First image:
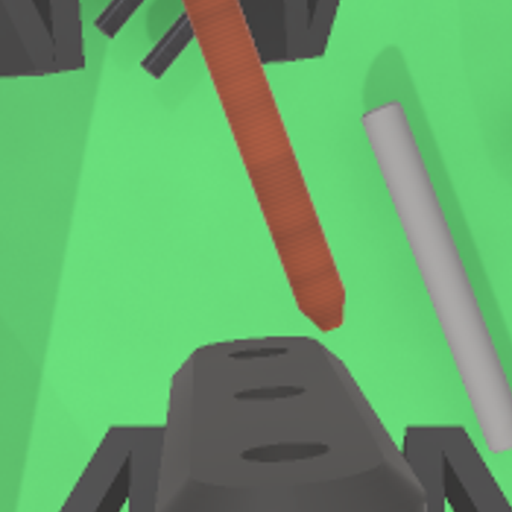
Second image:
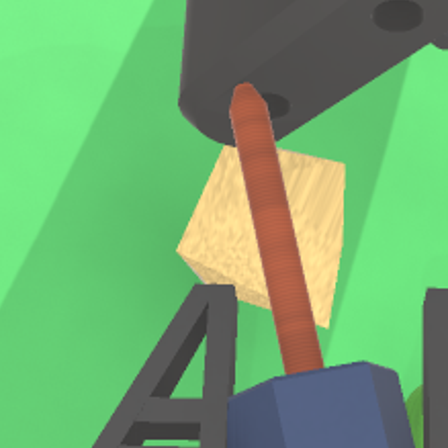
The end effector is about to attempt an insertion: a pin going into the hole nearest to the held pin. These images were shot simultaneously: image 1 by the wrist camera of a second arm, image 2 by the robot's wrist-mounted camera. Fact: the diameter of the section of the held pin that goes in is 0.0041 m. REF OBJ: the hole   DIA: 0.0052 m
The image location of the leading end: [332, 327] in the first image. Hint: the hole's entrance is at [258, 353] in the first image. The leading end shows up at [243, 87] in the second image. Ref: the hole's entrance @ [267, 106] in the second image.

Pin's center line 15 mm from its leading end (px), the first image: [266, 151]
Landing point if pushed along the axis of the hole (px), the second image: [244, 70]
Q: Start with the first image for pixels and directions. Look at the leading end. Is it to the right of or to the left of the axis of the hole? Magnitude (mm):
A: 6.2 mm right
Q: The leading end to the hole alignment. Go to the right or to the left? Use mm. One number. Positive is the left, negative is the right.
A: 6.2
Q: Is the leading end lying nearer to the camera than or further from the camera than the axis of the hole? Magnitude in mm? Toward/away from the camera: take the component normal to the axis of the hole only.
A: 3.7 mm nearer
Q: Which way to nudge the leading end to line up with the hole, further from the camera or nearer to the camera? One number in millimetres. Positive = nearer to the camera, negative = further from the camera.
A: -3.7
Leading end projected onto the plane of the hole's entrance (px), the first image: [334, 352]
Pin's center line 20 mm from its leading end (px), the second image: [281, 264]
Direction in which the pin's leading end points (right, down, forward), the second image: [-0.21, -0.96, 0.20]
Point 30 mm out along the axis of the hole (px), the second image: [255, 356]
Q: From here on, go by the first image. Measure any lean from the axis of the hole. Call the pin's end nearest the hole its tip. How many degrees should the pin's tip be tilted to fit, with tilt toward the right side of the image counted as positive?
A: -16°
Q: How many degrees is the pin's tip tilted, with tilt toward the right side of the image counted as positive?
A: 16°
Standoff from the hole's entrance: 2.1 mm
